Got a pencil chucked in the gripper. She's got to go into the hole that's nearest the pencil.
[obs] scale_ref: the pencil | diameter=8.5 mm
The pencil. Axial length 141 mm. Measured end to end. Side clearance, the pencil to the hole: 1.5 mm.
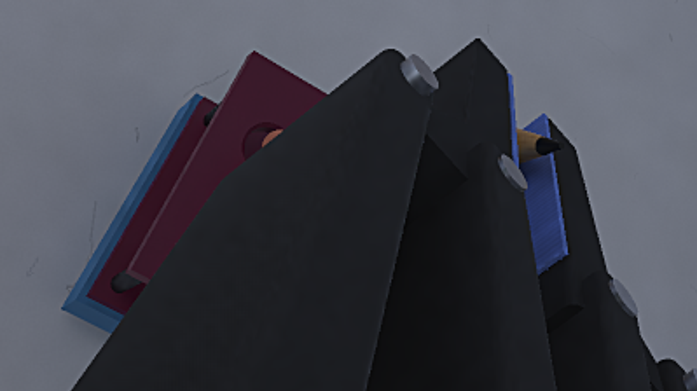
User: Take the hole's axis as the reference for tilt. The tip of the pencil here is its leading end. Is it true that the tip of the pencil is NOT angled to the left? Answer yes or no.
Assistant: yes

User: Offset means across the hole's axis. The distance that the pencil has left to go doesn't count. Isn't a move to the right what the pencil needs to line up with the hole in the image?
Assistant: No

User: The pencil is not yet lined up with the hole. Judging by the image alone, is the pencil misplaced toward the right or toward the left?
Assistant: Toward the right

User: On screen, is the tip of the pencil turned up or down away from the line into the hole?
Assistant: up
